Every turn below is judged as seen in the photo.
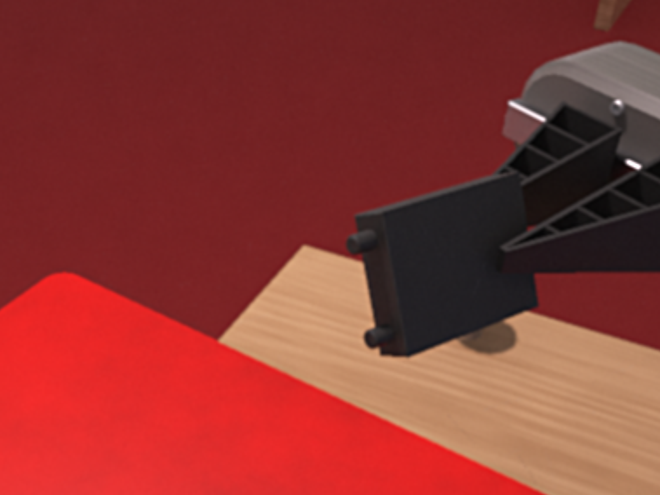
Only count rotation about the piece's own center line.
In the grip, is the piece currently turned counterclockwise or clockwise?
counterclockwise
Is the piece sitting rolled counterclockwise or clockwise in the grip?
counterclockwise
